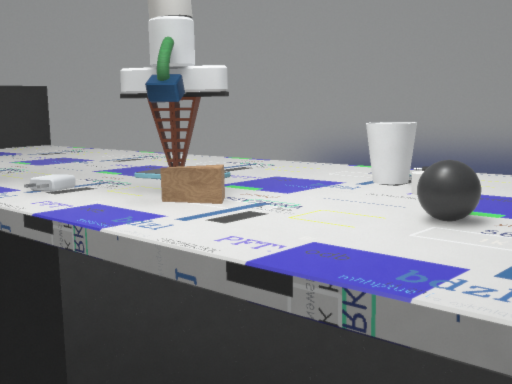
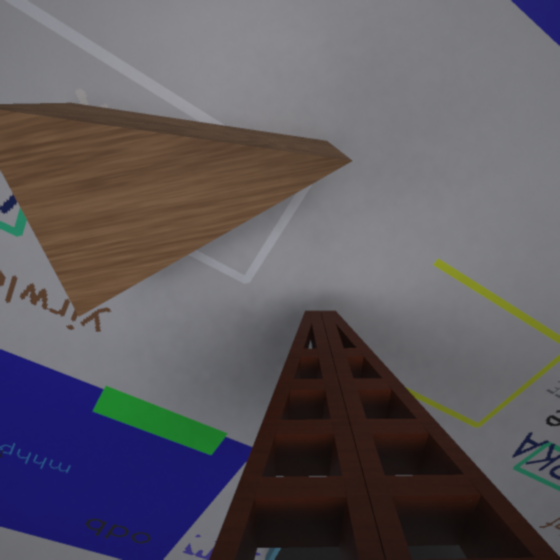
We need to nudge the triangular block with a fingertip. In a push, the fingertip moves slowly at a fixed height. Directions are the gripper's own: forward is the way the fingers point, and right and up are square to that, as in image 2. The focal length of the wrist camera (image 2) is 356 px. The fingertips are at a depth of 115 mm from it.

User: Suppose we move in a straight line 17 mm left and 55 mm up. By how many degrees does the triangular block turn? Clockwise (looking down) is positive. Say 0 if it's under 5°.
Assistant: -29
